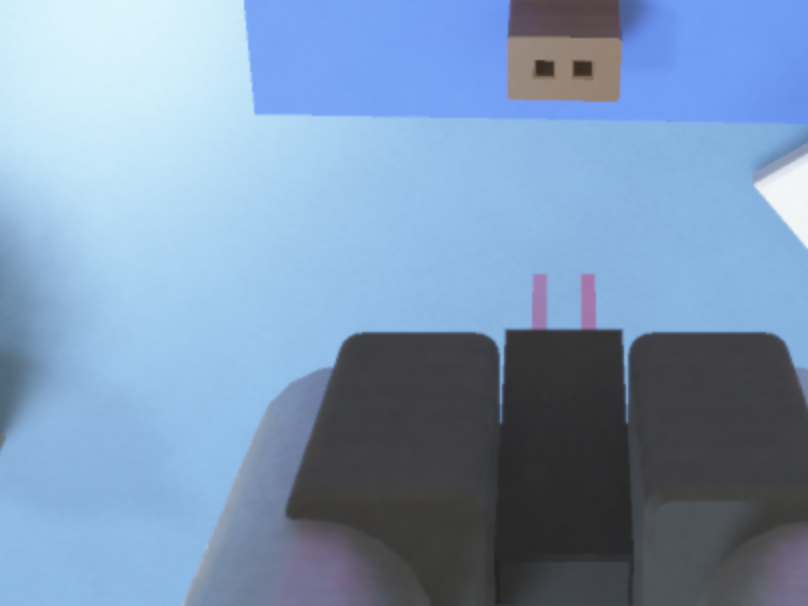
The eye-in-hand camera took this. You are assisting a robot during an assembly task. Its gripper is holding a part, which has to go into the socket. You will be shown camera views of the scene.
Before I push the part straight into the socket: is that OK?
Yes. It's lined up and straight, so push it straight in.
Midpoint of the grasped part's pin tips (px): (564, 279)
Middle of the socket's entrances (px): (564, 69)
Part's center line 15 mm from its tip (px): (564, 437)
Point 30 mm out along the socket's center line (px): (564, 296)
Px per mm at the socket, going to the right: 11.0
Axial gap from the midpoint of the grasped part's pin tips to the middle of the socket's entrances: 28.1 mm
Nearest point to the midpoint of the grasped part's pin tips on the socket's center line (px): (564, 279)
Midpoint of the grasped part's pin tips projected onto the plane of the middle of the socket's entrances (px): (564, 69)
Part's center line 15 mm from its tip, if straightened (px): (564, 437)
